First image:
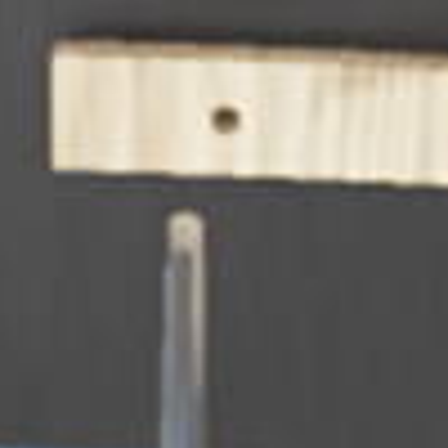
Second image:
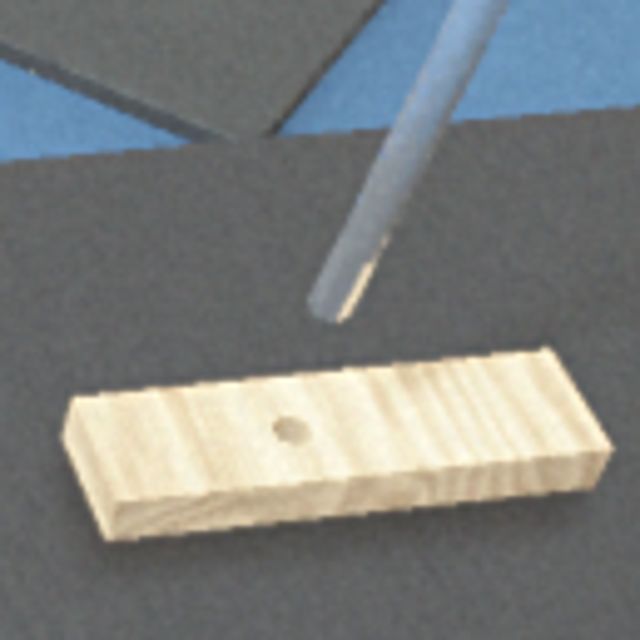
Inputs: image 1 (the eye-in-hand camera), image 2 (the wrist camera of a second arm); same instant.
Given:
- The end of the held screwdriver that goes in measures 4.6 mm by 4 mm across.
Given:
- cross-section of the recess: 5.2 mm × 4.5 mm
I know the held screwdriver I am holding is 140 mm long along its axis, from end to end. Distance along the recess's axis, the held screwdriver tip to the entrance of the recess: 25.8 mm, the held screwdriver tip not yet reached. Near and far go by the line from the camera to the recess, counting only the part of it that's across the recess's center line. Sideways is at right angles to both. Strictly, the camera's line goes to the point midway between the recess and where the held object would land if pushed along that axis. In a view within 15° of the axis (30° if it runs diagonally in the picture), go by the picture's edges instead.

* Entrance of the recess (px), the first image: [226, 120]
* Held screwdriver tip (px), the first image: [185, 226]
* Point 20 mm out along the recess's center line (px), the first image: [226, 171]
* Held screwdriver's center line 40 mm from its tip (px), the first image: [183, 404]
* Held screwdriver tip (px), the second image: [327, 309]
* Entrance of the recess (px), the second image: [293, 430]
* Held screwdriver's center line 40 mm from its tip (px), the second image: [462, 41]
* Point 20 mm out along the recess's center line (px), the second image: [338, 308]
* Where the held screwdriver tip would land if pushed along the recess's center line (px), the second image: [269, 469]
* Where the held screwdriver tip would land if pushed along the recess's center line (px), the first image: [188, 155]
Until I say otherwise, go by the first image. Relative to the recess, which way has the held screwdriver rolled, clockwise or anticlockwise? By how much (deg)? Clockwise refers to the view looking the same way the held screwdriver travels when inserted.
Hard to tell from this view: probably between 22° clockwise and 12° anticlockwise. I'd look again from closer, or from another side.
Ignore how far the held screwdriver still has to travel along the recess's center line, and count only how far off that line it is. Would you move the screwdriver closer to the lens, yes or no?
Yes
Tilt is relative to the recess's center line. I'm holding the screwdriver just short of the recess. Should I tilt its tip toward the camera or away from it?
Away from the camera.
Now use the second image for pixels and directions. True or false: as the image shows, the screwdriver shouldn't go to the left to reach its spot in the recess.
True
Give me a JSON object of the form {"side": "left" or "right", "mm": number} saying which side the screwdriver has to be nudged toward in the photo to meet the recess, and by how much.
{"side": "right", "mm": 1.0}
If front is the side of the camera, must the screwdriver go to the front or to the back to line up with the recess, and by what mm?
To the back, 7.6 mm.
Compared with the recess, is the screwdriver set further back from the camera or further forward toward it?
Further forward
